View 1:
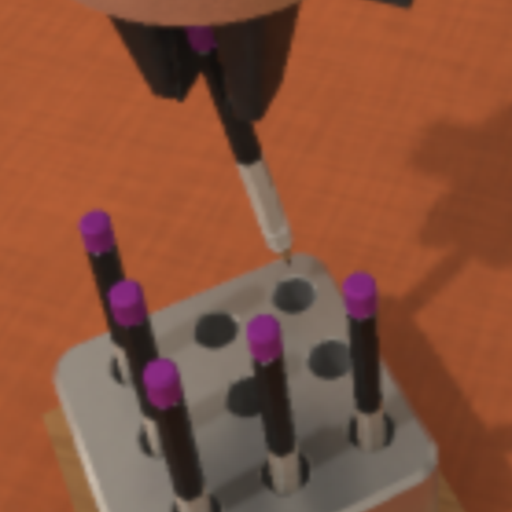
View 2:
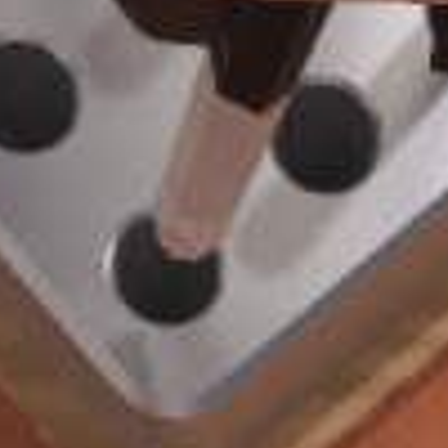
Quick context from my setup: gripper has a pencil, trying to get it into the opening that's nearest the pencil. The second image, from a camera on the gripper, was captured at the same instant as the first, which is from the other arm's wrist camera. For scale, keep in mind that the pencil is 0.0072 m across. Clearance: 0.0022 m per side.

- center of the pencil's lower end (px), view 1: (289, 264)
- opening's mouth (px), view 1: (294, 294)
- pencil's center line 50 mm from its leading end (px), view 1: (239, 129)
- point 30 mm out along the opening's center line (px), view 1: (284, 221)
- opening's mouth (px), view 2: (165, 267)
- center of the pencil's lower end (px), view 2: (175, 256)
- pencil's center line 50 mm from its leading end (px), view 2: (275, 7)
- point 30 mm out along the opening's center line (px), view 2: (154, 140)
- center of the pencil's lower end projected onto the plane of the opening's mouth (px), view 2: (177, 290)
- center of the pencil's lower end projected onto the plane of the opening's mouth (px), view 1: (292, 286)

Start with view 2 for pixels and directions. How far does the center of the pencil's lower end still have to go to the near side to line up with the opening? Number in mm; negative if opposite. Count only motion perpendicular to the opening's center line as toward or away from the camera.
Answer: -2

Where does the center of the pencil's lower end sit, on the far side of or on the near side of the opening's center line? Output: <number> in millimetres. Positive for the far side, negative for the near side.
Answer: -2

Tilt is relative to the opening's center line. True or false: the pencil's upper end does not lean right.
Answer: false

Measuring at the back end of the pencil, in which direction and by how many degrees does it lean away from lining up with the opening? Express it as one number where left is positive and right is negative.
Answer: -10°

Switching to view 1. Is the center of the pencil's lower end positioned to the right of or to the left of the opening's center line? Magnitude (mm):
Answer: 0 mm
